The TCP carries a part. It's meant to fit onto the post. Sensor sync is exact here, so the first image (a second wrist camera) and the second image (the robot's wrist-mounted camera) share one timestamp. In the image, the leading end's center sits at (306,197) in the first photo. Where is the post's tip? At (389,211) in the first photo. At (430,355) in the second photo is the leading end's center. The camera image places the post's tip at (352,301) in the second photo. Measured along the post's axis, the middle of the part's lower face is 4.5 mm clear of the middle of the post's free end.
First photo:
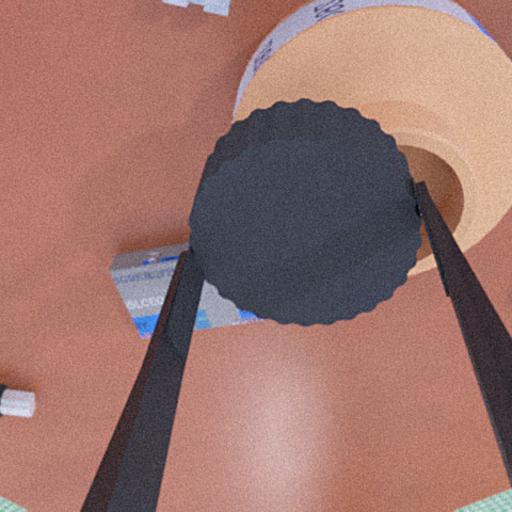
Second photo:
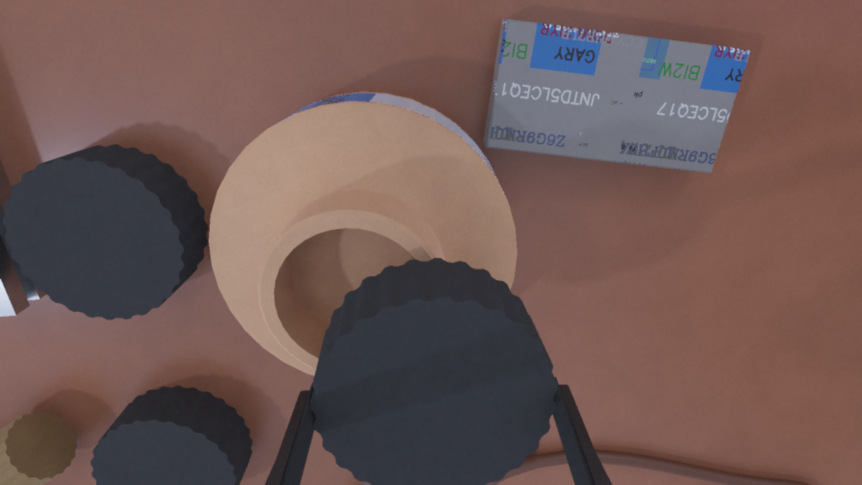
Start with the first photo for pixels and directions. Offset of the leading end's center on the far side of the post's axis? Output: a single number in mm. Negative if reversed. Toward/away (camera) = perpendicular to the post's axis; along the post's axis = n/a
-11.9
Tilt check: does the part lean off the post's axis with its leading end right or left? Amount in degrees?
3 deg right
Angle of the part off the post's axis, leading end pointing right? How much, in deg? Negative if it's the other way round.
3
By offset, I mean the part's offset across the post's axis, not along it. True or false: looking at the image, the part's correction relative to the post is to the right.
True
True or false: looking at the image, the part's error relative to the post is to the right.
False
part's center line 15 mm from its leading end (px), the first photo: (304,227)
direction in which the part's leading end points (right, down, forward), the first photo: [0.06, -0.61, 0.79]
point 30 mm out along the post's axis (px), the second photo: (335,364)
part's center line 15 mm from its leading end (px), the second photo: (433,389)
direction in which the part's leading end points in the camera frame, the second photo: [-0.06, -0.37, 0.93]
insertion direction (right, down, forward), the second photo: [-0.01, -0.37, 0.93]
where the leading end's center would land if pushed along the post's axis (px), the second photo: (430,346)
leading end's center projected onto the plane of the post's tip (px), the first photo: (305,189)
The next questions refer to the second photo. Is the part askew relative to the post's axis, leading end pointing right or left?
left
